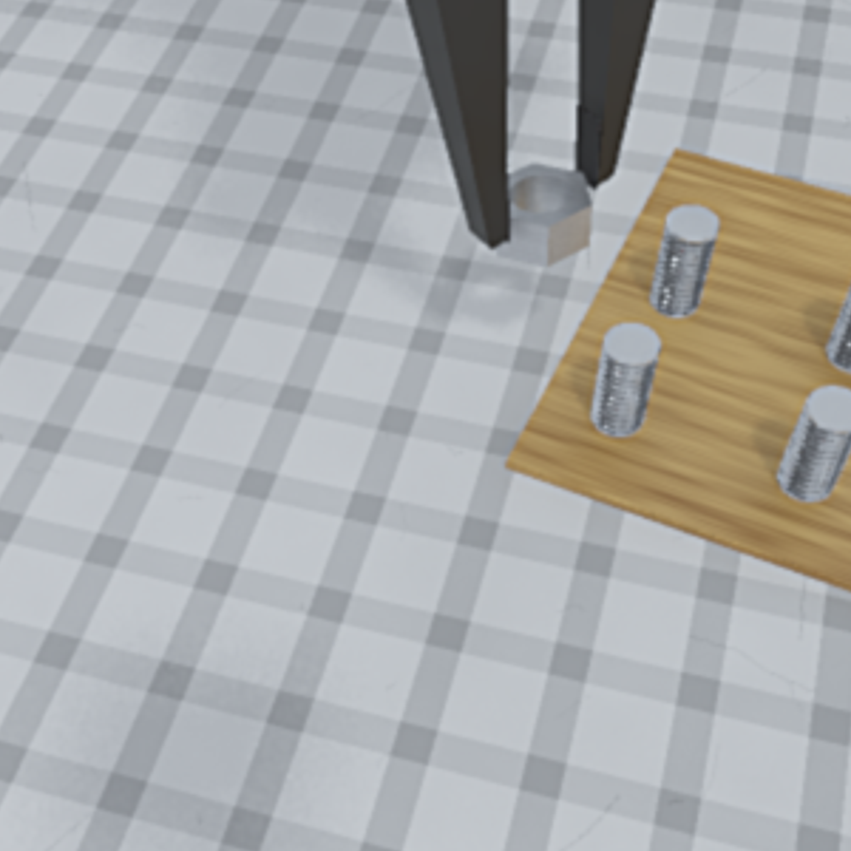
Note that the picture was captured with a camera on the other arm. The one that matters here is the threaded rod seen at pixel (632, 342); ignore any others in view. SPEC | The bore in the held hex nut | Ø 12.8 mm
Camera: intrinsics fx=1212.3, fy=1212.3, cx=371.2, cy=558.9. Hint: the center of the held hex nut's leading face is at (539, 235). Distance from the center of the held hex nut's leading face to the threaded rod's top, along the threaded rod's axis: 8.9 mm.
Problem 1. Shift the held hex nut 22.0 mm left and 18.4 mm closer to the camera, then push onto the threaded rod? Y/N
No. That move goes the wrong way. Tilt the held hex nut's upper end 4° right and 5° closer to the camera, pivoting on its bottom. Shift the held hex nut 22.0 mm right and 18.4 mm closer to the camera. Then guide it straight on.
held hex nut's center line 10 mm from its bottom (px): (540, 194)
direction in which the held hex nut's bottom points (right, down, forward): [0.09, 0.62, 0.78]
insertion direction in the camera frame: [0.04, 0.54, 0.84]
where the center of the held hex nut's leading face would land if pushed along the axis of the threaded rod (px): (536, 267)
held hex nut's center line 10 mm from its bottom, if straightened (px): (543, 197)
